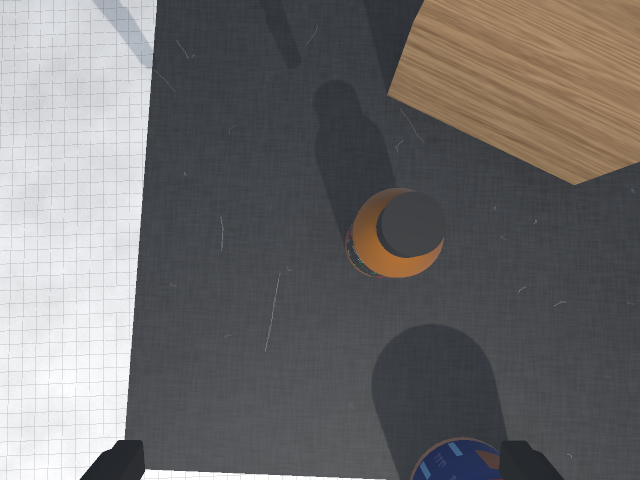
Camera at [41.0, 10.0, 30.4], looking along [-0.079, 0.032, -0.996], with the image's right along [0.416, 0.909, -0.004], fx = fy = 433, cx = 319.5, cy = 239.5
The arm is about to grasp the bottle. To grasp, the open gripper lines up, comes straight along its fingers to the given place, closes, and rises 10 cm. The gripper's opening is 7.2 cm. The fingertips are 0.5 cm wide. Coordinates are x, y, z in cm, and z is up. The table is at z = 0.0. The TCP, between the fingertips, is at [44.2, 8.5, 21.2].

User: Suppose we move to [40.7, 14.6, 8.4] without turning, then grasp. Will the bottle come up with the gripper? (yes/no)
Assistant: yes

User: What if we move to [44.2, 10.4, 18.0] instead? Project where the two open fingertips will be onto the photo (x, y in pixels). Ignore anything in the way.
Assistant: [253, 379] and [512, 379]

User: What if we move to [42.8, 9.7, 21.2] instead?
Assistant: [168, 366] and [517, 366]
